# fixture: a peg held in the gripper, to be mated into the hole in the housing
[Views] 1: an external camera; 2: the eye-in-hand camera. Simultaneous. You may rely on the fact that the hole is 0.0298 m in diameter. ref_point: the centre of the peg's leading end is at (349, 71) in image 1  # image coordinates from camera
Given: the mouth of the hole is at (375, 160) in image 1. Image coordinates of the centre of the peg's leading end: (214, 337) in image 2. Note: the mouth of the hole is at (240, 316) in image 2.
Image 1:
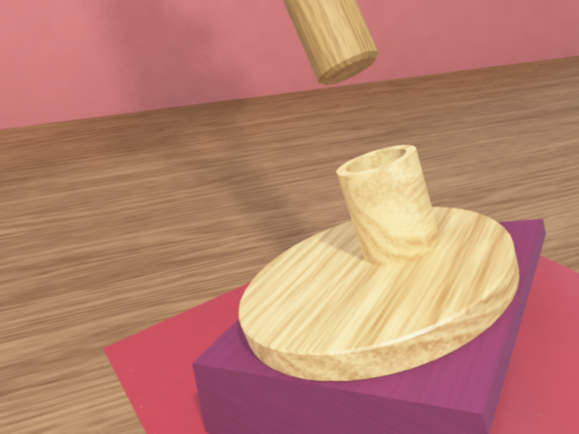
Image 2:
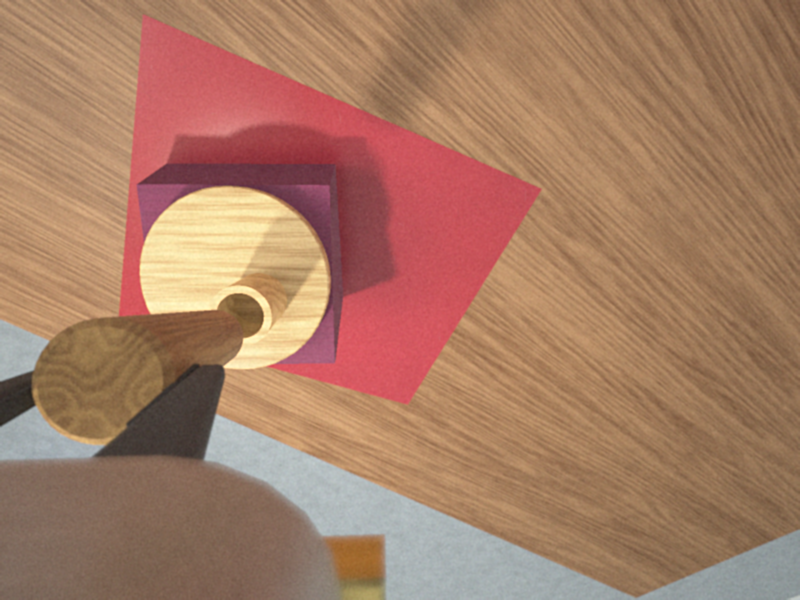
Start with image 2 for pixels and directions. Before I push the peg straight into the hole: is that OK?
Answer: No. Tilt the peg's back end 10.5° left and 13.2° down in the image, pivoting on its tip. Then slide it straight in.
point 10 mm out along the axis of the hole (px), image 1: (369, 140)
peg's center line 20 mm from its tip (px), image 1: (331, 31)
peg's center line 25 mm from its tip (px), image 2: (204, 341)
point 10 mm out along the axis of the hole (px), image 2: (235, 320)
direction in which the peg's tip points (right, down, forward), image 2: [-0.21, 0.01, 0.98]
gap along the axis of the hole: 43 mm
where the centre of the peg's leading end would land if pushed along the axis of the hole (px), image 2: (240, 316)
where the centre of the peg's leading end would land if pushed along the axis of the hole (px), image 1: (375, 159)
